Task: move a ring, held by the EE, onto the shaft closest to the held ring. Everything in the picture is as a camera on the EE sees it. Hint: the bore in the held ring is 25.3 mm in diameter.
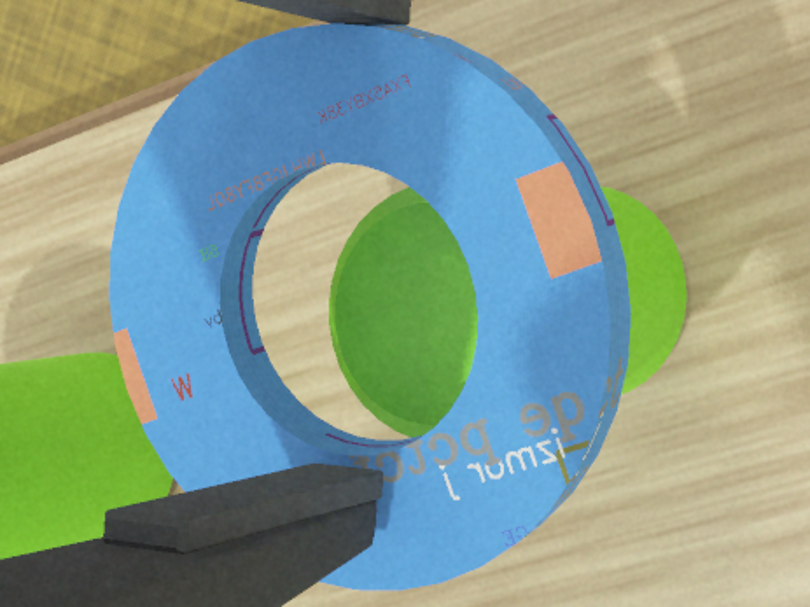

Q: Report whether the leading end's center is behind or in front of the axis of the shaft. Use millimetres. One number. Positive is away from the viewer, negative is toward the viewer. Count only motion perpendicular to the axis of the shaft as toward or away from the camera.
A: 1.0

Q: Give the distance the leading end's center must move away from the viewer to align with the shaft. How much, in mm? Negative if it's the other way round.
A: -1.0

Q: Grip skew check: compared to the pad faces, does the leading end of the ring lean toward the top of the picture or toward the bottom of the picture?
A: up

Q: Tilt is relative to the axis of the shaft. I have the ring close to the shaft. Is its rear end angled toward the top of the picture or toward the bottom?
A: Bottom

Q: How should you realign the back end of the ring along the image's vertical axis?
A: Tilt it up

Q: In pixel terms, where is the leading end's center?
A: (374,299)

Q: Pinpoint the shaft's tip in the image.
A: (430,313)

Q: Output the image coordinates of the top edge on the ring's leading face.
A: (328,26)

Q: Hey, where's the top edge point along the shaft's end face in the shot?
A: (419,203)

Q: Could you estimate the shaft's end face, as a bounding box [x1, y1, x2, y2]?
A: [335, 203, 529, 423]

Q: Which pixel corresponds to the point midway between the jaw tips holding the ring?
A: (363,243)

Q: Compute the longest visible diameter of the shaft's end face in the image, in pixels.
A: 222 px

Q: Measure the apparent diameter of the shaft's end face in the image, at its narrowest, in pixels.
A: 193 px

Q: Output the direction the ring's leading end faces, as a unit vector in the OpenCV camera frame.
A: [0.32, -0.07, 0.95]

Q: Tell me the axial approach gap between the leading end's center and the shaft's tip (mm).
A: 7.6 mm

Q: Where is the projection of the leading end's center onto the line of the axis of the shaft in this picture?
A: (386,318)

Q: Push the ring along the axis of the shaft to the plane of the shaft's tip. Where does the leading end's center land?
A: (418,294)
